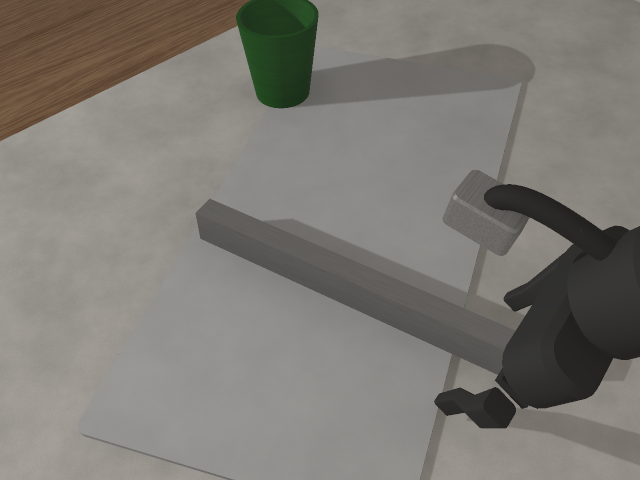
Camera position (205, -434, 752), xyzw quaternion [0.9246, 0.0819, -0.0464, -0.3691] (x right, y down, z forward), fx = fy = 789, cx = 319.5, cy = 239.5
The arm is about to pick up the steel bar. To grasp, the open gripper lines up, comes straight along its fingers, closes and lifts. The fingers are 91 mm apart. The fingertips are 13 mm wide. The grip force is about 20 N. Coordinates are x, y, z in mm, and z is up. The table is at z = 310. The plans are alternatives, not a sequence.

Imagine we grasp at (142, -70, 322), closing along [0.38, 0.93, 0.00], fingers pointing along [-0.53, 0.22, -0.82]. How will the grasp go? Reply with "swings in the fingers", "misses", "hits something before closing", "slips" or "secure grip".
secure grip

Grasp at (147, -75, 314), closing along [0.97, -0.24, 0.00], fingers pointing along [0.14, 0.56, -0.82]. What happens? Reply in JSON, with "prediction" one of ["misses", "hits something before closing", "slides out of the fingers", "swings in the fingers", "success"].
{"prediction": "hits something before closing"}

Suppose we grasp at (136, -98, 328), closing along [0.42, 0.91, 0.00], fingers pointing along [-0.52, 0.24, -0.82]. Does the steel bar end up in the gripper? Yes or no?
Yes

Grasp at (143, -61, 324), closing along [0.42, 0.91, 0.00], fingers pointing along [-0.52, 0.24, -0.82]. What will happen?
It's held firmly, and lifts cleanly.
